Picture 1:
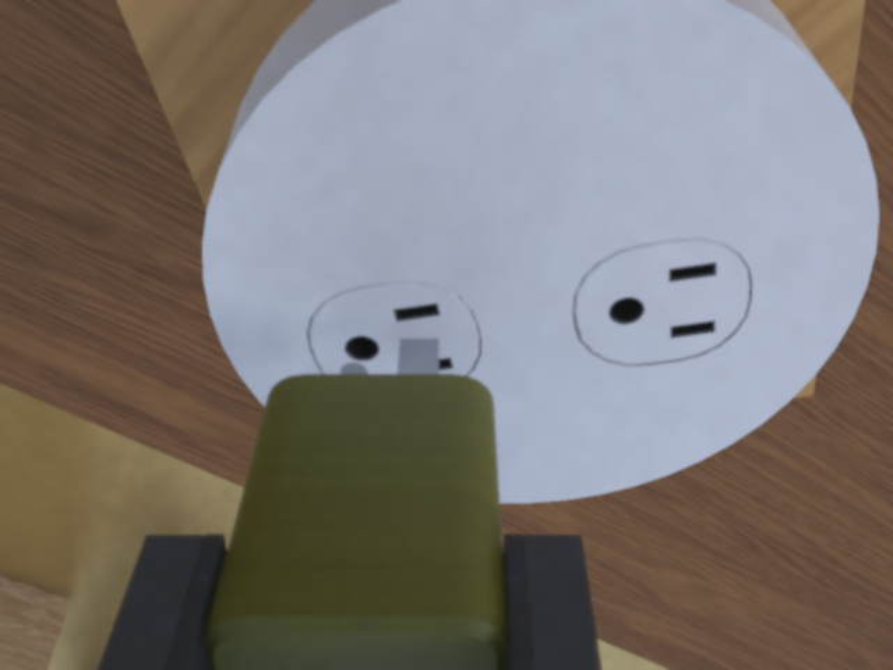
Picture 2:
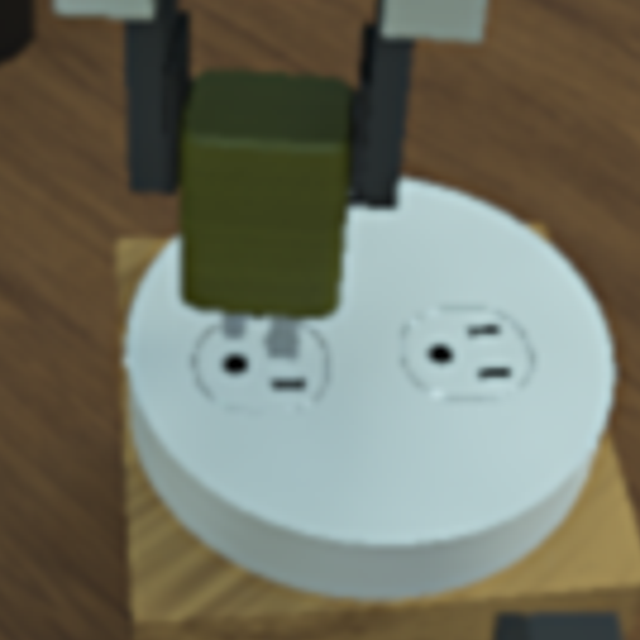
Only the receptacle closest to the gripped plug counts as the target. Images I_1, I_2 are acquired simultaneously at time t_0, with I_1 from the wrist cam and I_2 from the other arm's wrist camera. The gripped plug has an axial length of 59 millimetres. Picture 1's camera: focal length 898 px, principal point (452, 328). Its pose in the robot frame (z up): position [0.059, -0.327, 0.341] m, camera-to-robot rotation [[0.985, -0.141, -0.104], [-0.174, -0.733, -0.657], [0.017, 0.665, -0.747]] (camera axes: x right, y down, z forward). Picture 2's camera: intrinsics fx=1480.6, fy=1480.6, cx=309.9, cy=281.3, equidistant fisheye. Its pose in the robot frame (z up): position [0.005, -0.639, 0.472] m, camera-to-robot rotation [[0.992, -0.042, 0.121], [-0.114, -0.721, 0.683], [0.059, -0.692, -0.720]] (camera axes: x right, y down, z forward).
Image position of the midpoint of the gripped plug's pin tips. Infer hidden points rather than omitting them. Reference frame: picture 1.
(389, 371)
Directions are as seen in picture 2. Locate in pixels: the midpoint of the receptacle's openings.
(262, 363)
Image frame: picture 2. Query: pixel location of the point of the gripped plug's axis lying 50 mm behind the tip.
(267, 144)
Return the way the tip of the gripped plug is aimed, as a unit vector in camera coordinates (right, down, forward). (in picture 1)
[0.00, -0.58, 0.81]
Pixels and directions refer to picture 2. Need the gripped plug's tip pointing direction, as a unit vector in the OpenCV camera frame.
[-0.05, 0.77, 0.64]
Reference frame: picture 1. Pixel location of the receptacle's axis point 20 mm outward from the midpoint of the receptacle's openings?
(391, 430)
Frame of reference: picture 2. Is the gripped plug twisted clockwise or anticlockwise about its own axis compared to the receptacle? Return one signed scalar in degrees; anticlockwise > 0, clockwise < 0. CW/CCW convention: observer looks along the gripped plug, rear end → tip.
-10
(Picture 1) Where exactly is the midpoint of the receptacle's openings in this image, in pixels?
(395, 344)
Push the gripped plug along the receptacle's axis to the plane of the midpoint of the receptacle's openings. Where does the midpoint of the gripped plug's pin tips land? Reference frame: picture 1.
(391, 340)
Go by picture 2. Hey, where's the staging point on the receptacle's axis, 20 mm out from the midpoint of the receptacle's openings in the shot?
(265, 300)
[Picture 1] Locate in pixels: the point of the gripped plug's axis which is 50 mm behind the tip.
(366, 629)
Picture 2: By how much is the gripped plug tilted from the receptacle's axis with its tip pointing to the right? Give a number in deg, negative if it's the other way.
1
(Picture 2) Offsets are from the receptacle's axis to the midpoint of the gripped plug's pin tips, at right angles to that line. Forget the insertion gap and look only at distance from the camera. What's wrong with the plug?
Too far from the camera.
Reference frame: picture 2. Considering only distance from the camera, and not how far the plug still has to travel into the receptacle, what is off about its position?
It is too far from the camera
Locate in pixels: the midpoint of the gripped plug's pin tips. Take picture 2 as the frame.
(260, 335)
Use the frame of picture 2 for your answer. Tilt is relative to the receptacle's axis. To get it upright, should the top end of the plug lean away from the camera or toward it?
toward
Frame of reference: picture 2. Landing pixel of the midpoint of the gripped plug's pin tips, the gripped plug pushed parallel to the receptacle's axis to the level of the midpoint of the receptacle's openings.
(259, 359)
